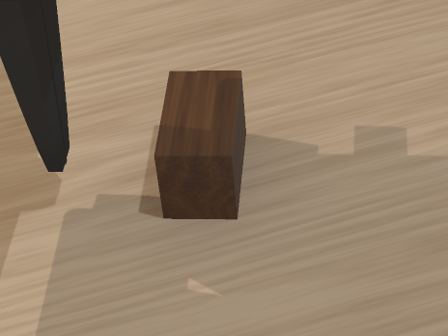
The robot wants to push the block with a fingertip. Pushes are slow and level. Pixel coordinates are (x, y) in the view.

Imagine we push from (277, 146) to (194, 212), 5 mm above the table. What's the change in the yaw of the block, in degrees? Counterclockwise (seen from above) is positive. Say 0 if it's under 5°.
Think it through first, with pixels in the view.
In the view, it goes mostly left.
The center of mass is at (202, 143). Projected to the push's height, it's at (205, 165).
The push's line passes below the center of mass.
Pushing left, below the center of mass, turns it clockwise.
Answer: -20
